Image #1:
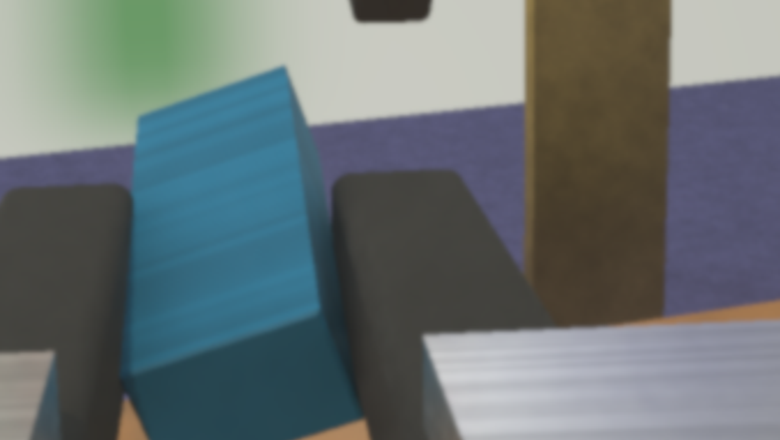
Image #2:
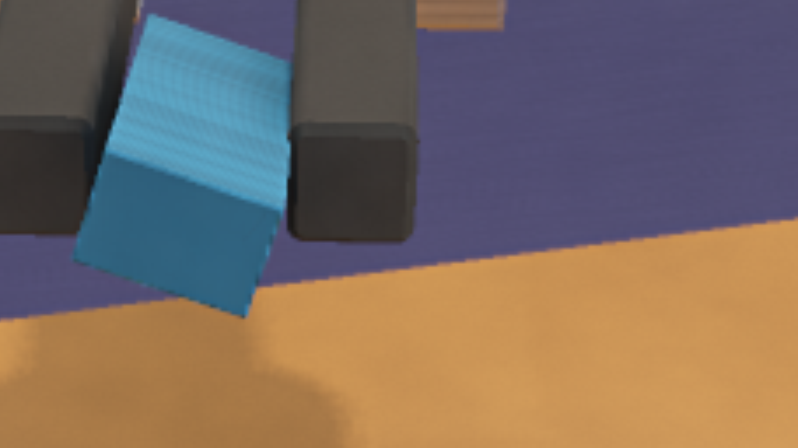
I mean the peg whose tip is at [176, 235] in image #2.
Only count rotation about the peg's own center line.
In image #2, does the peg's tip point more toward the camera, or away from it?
toward
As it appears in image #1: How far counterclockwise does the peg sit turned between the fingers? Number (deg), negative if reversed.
18
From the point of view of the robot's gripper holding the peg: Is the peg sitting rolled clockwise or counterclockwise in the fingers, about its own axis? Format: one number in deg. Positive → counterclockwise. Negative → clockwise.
18
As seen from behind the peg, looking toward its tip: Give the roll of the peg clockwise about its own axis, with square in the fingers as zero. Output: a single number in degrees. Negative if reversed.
-18
